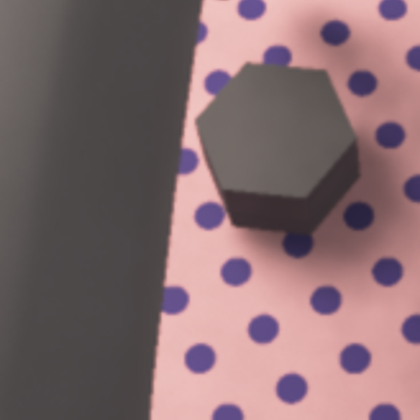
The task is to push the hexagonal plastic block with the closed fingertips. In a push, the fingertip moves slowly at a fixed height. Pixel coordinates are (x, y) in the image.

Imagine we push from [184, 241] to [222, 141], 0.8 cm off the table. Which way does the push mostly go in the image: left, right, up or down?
up

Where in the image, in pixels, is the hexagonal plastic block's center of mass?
[278, 148]

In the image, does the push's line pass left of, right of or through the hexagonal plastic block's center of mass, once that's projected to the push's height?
Left of it

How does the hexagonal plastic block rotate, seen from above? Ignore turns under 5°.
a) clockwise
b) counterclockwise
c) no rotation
a
